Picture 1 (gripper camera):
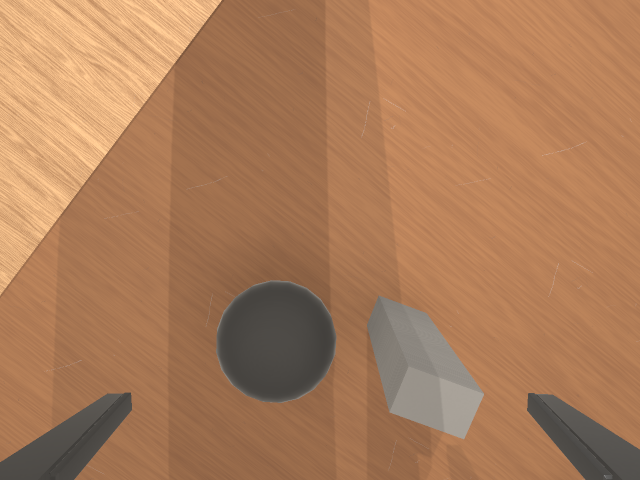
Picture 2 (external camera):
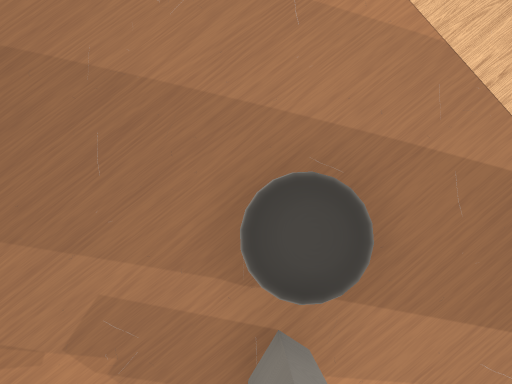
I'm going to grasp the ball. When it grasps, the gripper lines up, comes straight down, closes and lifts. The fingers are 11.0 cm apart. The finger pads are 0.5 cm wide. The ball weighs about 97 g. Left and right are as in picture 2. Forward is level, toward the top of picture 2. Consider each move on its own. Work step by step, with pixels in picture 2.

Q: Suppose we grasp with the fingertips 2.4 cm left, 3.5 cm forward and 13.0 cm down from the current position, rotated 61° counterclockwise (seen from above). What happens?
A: Open fingertips: (224, 166) and (393, 310)
Their height above the table: 4.0 cm
Way in: clear.
The fingers overlap it by 2.7 cm from their tips.
Width at the pads: 6.5 cm
Once gripped, the pads press on it about 10° from head-on.
Weight: about 97 g
Center of mass: (305, 237), 0.1 cm horizontally from the middle of where it's gripped
The pads can hold that.
Answer: It's held firmly, and lifts cleanly.

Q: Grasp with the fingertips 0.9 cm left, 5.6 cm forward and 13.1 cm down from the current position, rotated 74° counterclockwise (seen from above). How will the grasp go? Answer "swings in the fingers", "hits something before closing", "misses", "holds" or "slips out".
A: Open fingertips: (240, 144) and (433, 245)
Their height above the table: 3.9 cm
Way in: clear.
The fingers overlap it by 1.8 cm from their tips.
They meet a corner or a slope.
That's too steep for friction to hold.
Answer: slips out

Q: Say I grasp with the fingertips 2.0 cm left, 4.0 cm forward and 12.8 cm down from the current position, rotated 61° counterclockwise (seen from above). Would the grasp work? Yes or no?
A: Open fingertips: (232, 154) and (401, 299)
Their height above the table: 4.2 cm
Way in: clear.
The fingers overlap it by 2.5 cm from their tips.
Width at the pads: 6.3 cm
Once gripped, the pads press on it about 15° from head-on.
Weight: about 97 g
Center of mass: (305, 237), 0.7 cm horizontally from the middle of where it's gripped
The pads can hold that.
Answer: Yes
